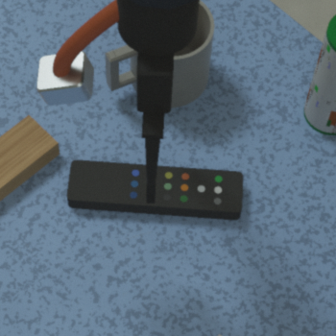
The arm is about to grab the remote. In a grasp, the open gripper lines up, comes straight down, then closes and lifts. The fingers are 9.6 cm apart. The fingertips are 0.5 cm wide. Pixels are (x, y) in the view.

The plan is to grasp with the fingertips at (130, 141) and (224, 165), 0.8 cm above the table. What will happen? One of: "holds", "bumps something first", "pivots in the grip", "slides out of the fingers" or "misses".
misses
